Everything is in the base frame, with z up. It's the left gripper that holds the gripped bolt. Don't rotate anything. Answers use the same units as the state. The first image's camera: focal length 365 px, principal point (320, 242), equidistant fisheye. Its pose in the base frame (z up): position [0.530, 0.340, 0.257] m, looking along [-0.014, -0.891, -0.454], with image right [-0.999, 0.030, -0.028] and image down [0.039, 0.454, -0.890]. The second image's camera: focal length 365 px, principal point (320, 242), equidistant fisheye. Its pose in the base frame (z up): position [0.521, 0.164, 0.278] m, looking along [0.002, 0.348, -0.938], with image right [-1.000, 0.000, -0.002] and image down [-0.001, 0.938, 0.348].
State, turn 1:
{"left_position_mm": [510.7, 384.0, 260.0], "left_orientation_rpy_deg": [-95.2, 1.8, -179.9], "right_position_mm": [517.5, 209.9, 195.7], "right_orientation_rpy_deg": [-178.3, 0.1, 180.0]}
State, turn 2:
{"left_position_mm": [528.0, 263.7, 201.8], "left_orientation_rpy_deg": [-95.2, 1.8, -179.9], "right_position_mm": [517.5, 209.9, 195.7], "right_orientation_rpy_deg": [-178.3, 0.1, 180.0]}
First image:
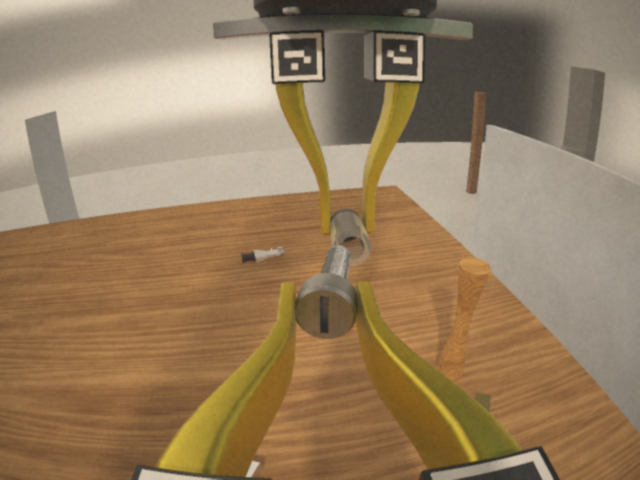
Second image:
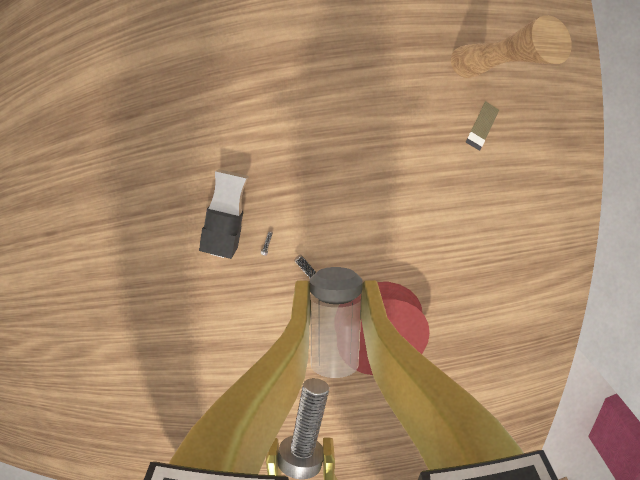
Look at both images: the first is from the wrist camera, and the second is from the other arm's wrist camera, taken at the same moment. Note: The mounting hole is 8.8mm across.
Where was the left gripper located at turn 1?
[510.7, 384.0, 260.0]
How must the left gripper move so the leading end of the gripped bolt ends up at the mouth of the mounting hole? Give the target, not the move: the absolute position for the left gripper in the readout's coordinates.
[522.9, 256.5, 200.6]
